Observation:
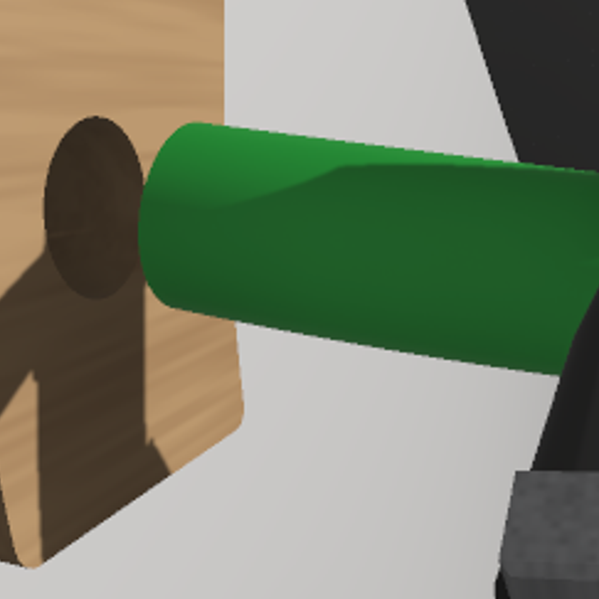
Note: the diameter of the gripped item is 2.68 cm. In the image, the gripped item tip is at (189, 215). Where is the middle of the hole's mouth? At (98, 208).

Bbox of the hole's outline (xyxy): [43, 116, 146, 299]
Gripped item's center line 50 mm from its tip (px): (521, 266)
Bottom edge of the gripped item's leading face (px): (181, 308)
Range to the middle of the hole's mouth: 15.3 cm
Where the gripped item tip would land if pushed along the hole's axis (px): (102, 213)
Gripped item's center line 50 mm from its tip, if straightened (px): (524, 219)
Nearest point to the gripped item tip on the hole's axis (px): (185, 209)
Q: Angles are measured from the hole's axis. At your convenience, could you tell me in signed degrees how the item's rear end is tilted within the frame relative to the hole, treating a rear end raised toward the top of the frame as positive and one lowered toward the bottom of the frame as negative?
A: -7°
